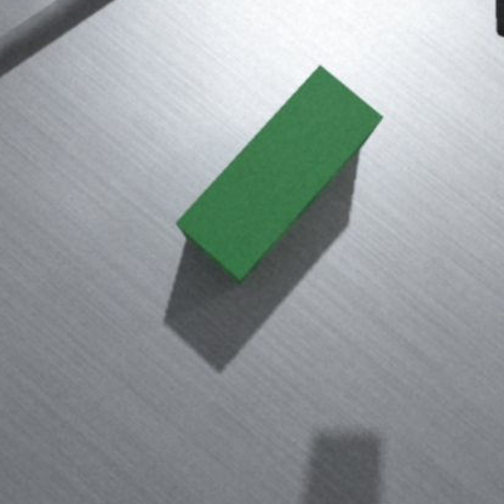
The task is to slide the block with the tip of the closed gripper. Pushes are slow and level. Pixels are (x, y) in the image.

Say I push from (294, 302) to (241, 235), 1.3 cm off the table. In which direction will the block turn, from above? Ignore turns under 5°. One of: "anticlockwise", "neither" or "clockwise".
clockwise
